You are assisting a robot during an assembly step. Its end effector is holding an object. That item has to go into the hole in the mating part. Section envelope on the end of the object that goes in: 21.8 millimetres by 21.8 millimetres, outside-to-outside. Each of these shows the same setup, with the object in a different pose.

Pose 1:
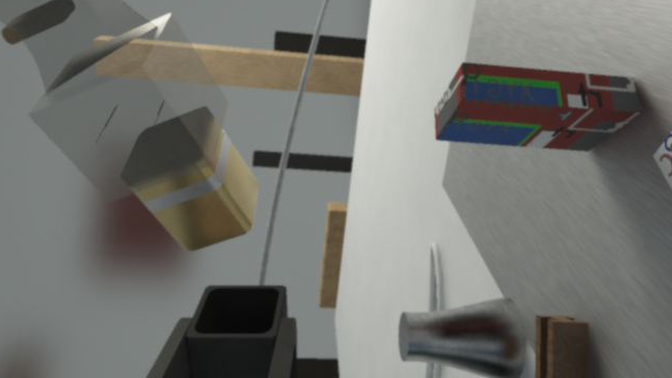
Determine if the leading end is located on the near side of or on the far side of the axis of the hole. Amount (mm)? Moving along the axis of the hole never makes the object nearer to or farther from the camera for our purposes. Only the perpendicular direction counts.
0.5 mm to the far side
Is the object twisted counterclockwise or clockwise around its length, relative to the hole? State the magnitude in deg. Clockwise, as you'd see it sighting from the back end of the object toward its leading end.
1° clockwise
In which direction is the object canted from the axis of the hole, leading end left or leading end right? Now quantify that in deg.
26° right
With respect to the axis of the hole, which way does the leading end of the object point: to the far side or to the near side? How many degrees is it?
12° to the far side
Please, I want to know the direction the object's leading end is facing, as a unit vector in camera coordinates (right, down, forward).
[0.37, 0.72, 0.58]

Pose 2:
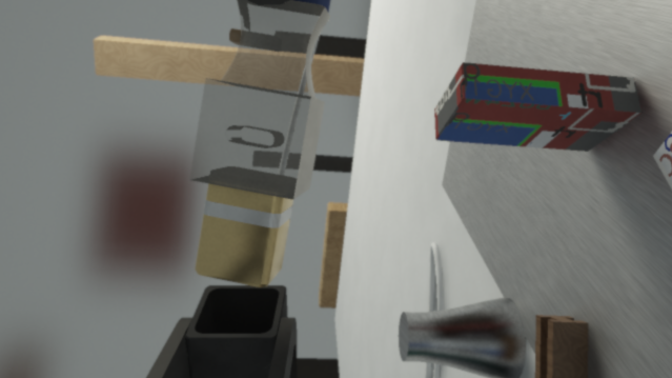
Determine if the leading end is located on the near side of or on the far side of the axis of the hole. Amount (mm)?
1.7 mm to the near side
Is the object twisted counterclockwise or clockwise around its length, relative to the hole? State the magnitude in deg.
6° clockwise
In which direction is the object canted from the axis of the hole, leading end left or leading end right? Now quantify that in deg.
14° left
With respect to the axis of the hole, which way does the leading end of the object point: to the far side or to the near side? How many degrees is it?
14° to the near side
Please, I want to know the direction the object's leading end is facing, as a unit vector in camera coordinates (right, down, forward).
[-0.17, 0.98, 0.07]

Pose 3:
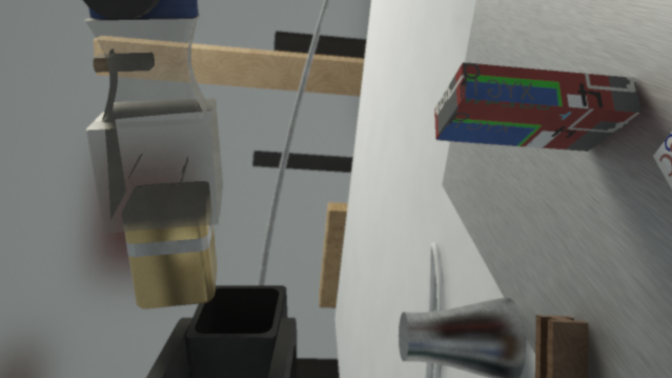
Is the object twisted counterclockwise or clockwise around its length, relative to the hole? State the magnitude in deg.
10° counterclockwise
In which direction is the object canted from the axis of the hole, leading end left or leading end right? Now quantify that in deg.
0°
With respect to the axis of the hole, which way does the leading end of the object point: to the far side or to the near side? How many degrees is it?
1° to the near side
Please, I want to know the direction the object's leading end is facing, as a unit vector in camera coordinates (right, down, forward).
[0.00, 0.94, 0.34]

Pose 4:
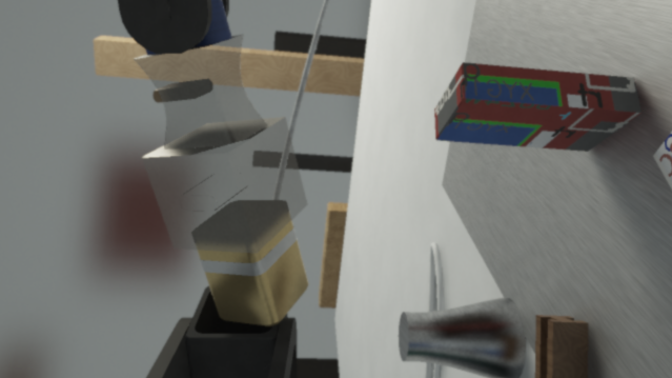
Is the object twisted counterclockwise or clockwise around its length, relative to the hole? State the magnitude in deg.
25° clockwise
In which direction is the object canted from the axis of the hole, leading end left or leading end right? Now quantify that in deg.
11° right
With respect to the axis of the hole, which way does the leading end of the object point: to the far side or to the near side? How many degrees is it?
4° to the near side
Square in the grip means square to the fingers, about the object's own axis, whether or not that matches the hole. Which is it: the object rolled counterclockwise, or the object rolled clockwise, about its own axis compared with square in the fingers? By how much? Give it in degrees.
25° clockwise
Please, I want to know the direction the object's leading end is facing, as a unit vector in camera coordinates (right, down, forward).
[0.20, 0.92, 0.33]

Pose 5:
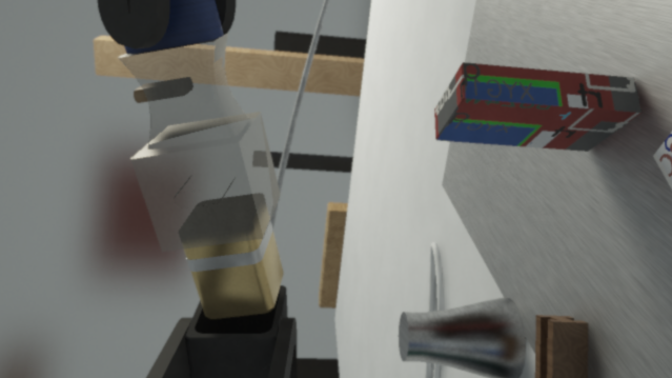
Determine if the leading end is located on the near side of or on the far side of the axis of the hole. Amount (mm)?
3.3 mm to the far side
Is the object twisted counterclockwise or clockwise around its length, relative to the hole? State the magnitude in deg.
3° clockwise
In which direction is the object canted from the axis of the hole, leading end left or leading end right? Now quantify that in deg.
10° right
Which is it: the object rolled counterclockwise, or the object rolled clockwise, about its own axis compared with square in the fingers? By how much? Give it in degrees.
26° counterclockwise
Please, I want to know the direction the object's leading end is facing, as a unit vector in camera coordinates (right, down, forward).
[0.17, 0.92, 0.35]

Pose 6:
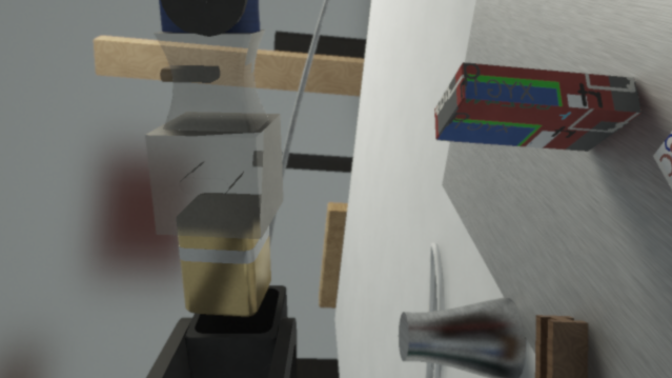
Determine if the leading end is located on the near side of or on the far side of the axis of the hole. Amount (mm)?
1.2 mm to the far side
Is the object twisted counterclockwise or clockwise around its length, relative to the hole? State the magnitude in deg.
6° clockwise
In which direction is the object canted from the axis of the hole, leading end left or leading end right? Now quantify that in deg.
1° left
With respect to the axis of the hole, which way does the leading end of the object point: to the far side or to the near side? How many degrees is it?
3° to the near side
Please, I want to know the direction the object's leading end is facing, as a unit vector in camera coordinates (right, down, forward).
[0.00, 0.95, 0.30]
